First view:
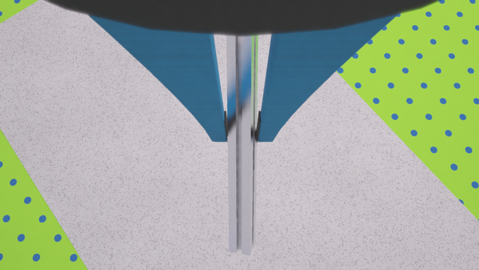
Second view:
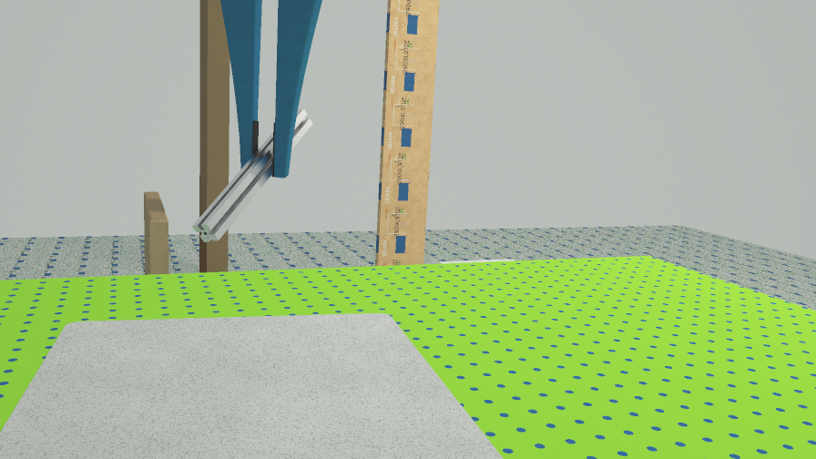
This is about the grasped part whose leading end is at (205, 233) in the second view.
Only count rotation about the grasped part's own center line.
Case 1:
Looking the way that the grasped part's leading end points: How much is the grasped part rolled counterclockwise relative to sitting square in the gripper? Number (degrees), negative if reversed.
-17

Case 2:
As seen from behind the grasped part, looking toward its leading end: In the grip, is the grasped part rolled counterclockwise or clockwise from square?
clockwise
